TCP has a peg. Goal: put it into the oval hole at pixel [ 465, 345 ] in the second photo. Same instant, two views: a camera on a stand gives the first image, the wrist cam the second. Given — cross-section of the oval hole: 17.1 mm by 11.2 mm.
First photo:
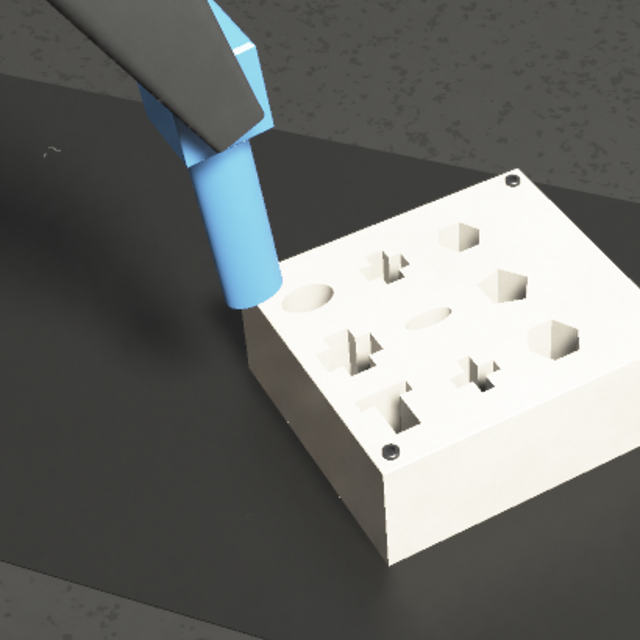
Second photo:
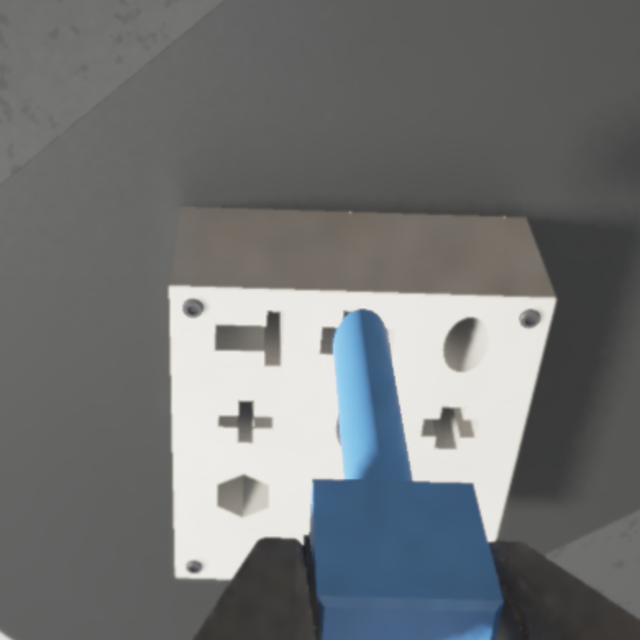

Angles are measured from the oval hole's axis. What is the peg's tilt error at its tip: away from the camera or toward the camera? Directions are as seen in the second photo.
The tip is off by 6° away from the camera.

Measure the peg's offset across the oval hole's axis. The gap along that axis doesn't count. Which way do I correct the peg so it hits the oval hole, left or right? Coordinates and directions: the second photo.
right

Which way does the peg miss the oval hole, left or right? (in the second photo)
left

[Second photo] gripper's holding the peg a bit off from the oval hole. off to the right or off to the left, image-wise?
to the left

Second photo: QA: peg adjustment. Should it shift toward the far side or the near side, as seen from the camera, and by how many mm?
Far side, 36.7 mm
